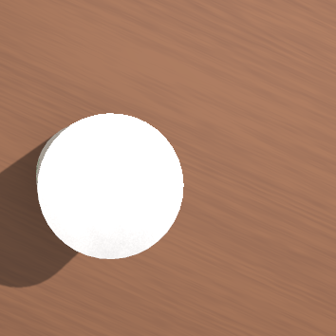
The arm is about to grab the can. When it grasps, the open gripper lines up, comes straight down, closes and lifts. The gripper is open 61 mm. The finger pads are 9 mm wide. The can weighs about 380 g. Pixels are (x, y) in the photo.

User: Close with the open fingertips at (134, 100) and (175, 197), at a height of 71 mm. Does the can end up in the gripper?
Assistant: No
